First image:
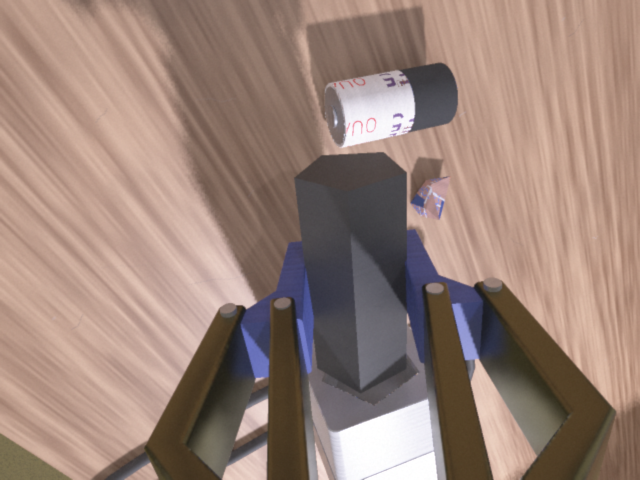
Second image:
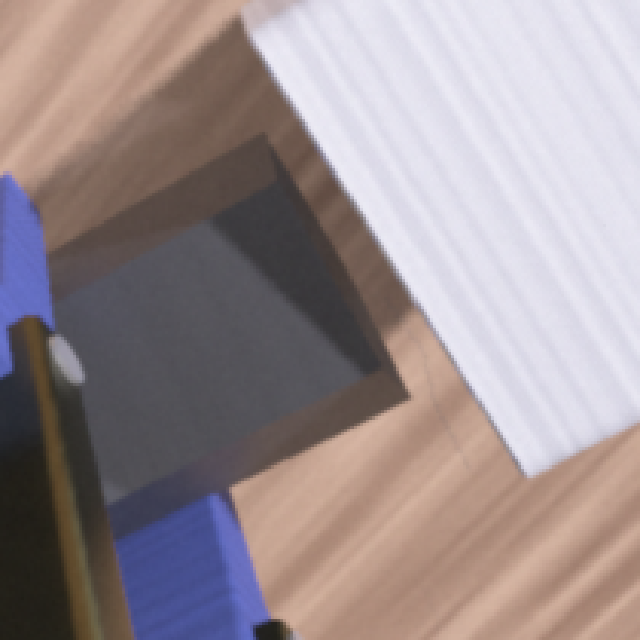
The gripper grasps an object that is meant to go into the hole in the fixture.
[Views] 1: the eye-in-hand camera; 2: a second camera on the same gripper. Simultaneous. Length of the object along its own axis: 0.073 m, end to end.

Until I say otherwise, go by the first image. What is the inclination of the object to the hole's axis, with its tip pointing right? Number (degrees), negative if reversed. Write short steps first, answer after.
Tip at (361, 358)
50 mm back along its center line: (354, 238)
If it were straight, that would be at (349, 241)
The difference has a component of 5.3 px right
At about 3.21 px/mm, that's 5.3 / 3.21 = 1.7 mm
Its back end leans asin(1.7 / 50) = 2° that way, so its tip points left
=> -2

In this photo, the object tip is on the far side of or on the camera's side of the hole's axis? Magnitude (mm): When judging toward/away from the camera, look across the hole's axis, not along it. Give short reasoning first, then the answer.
The first image: tip at (361, 358), hole at (368, 364)
The second image: tip at (335, 266), hole at (364, 217)
Let g be the gap along the axis, d the offset away from the first image's camera, and s the offset to the right in the first image
s ≈ -2.4 mm
In the first image it looks 2.5 mm out along the axis: 0.7 g + 0.72 d + 0.01 s = 2.5
In the second image it looks 4.9 mm out along the axis: 1.0 g - 0.01 d + 0.01 s = 4.9
Solving: g = 4.9 mm, d = -1.3 mm
=> 1.3 mm to the camera's side

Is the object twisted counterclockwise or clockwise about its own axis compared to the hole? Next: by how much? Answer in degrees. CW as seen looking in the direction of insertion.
6° clockwise

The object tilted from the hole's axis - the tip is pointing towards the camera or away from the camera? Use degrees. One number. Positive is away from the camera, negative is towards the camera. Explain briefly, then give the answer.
If it were straight, the object would be seen about 45° from end-on
It's seen about 47° from end-on
Its back end leans 47 - 45 = 2° away from the camera, so its tip points towards the camera
=> -2
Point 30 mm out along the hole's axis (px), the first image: (363, 301)
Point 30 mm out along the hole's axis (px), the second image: (111, 366)
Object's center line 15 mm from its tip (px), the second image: (204, 335)
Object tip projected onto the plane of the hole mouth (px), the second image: (379, 241)
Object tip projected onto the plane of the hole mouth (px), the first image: (362, 367)
